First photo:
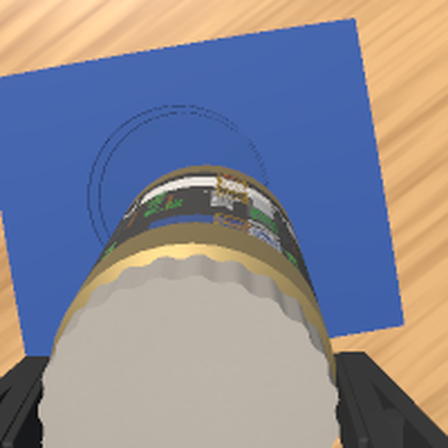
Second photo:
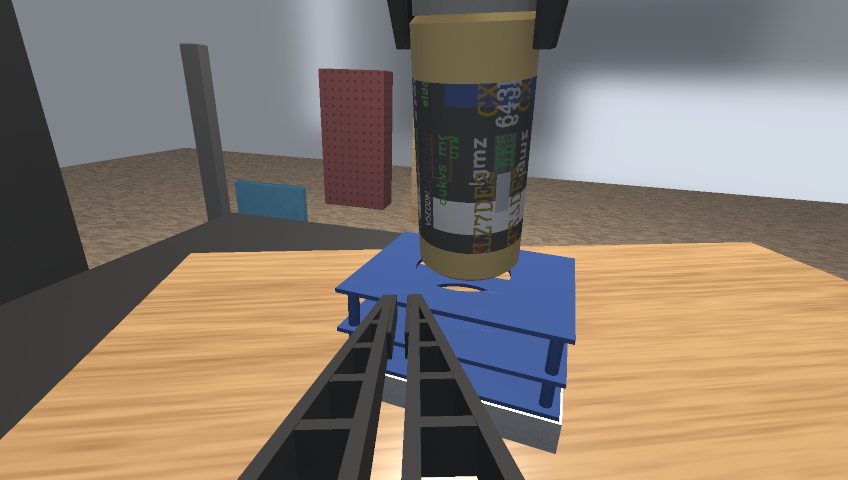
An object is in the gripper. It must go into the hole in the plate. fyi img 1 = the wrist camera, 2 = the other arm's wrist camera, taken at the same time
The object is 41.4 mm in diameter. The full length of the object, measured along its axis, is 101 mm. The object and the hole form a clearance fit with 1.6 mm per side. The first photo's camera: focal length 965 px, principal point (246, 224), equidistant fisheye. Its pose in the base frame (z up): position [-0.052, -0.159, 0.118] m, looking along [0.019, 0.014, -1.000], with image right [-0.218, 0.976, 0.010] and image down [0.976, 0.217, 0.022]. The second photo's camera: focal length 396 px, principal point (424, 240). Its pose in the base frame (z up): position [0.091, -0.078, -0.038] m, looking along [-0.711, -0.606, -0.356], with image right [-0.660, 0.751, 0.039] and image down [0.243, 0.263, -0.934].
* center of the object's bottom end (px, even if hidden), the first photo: (206, 253)
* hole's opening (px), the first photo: (178, 196)
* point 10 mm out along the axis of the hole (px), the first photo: (175, 195)
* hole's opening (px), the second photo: (463, 269)
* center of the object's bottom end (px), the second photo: (469, 255)
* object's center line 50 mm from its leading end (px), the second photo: (471, 137)
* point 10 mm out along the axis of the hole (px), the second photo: (464, 249)
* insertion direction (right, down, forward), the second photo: [-0.04, 0.93, 0.36]
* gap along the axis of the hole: 13 mm
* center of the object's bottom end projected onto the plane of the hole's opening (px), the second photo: (466, 283)
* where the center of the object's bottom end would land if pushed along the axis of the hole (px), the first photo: (208, 250)

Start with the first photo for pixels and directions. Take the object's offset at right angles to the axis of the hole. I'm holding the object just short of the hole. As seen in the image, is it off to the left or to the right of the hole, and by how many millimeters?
To the right, 7 mm

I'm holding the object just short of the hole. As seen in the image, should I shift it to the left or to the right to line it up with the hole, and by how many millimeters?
To the left, 7 mm

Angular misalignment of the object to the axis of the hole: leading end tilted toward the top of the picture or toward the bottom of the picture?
up

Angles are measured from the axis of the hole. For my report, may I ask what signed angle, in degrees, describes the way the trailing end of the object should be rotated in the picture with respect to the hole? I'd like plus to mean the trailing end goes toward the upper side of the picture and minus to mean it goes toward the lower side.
+10°

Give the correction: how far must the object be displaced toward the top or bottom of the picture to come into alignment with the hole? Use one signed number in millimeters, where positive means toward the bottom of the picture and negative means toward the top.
-13 mm

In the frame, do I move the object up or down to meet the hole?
up

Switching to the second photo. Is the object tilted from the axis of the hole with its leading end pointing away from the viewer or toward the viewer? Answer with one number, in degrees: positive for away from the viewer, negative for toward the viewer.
9

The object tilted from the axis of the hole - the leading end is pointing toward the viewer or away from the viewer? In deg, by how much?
away, 9°
